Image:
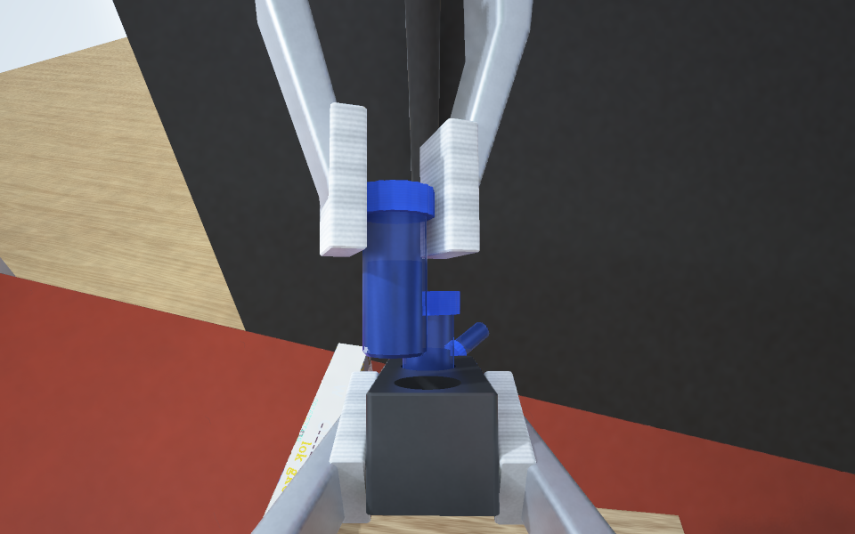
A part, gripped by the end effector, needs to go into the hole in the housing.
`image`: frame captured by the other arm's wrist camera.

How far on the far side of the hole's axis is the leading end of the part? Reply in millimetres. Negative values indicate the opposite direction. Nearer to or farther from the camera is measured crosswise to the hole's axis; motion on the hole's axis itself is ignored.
-3

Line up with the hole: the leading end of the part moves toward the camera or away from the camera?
away

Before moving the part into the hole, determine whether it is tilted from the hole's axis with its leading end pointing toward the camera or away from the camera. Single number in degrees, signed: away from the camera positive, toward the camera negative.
0.0
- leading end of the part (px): (395, 354)
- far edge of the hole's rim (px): (426, 375)
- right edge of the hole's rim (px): (461, 381)
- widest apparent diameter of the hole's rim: 67 px
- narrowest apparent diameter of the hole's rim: 14 px
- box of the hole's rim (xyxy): [394, 375, 461, 389]
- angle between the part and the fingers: 0.0°
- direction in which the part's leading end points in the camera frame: [0.01, 1.00, -0.06]
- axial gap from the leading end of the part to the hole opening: 8 mm
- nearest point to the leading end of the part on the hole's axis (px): (427, 352)
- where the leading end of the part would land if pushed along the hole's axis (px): (395, 384)
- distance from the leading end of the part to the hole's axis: 9 mm
